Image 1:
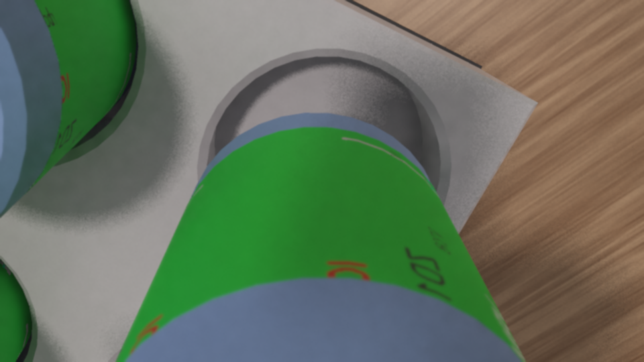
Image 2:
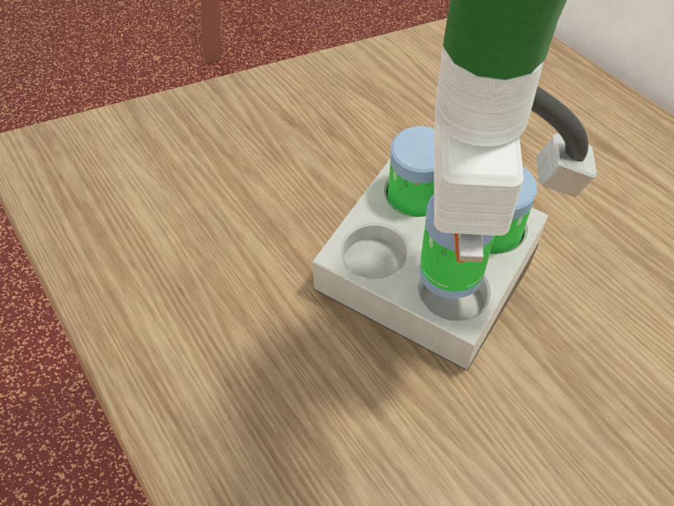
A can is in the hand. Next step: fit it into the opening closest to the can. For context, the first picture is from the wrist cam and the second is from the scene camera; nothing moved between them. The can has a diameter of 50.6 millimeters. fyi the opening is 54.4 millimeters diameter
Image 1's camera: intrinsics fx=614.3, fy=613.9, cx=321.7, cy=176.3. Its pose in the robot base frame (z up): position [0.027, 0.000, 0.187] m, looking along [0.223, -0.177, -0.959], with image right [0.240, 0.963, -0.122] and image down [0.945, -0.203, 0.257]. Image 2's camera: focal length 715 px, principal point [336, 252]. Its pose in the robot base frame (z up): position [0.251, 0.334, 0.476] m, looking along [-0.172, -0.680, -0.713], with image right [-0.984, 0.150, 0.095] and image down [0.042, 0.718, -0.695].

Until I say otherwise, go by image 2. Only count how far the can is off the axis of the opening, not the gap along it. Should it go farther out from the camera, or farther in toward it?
Farther in toward the camera, 2.9 mm.
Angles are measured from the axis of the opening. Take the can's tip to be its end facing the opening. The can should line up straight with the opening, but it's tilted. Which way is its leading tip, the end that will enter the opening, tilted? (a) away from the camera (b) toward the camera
b
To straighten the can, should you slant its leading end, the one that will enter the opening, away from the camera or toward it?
away
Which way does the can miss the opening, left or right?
left
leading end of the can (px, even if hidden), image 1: [314, 230]
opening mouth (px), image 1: [326, 176]
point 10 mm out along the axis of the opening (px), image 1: [329, 192]
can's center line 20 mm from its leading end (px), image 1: [316, 281]
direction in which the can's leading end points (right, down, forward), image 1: [-0.02, -0.35, 0.94]
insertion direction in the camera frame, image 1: [-0.07, -0.35, 0.93]
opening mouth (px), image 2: [454, 289]
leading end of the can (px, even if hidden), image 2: [451, 273]
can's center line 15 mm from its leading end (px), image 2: [453, 261]
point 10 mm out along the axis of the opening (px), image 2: [455, 283]
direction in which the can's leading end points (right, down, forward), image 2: [0.02, 0.59, 0.80]
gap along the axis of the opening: 18.7 mm
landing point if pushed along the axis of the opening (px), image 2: [448, 285]
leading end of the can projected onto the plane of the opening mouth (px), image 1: [309, 196]
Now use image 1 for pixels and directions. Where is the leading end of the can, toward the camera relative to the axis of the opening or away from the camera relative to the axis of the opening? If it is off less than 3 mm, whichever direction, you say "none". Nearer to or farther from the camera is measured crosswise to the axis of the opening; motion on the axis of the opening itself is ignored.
away
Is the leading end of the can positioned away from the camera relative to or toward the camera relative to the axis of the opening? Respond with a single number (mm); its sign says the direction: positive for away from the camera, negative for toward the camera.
4.0
